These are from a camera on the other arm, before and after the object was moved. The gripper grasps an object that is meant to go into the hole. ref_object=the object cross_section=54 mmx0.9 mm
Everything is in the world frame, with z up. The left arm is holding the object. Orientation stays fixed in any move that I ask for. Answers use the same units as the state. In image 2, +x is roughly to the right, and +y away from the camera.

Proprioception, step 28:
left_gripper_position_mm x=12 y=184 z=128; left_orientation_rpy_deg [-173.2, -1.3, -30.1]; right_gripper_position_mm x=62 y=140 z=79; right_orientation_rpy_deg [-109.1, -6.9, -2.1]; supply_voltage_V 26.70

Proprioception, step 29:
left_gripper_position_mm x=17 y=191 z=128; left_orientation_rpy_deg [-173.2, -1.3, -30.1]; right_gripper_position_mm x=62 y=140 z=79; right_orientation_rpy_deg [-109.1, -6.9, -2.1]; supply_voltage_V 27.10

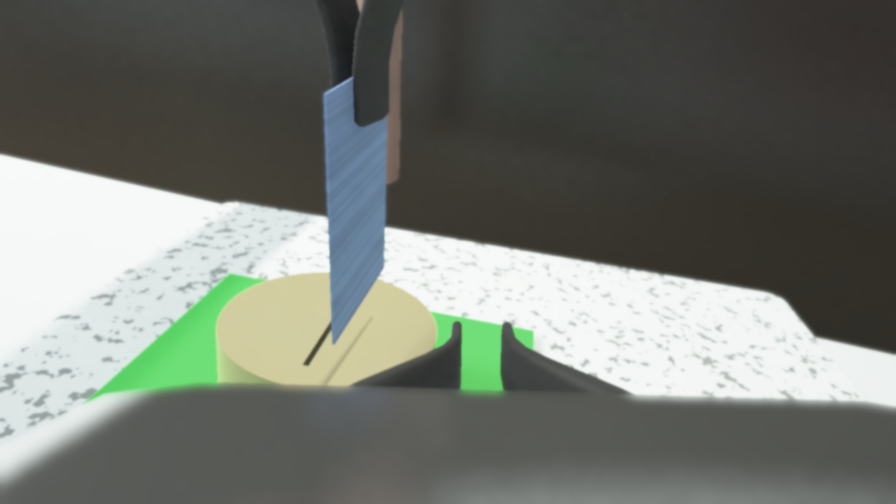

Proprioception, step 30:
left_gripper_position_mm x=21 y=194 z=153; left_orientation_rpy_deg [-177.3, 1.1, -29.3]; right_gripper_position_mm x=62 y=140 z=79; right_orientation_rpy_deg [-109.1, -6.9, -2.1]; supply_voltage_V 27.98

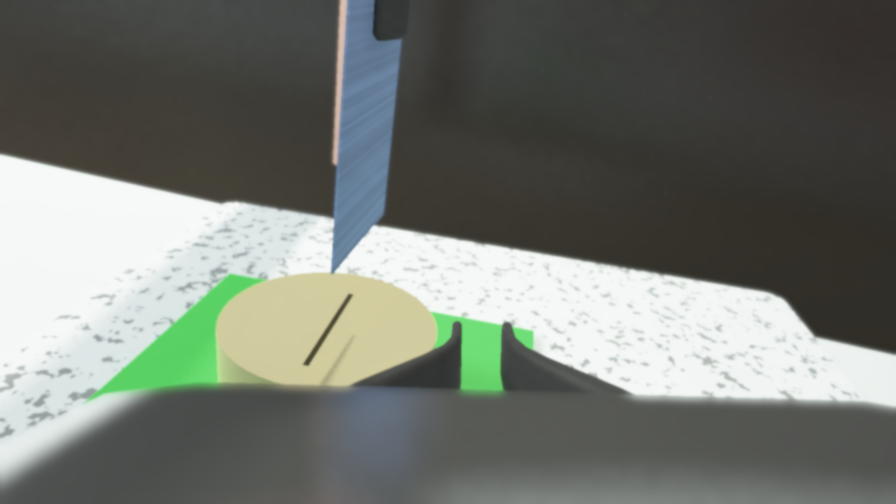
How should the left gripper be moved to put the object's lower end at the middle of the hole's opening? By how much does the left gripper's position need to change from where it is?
x=-10 y=4 z=-40

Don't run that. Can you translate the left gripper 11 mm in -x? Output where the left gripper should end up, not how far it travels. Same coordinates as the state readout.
x=10 y=194 z=153
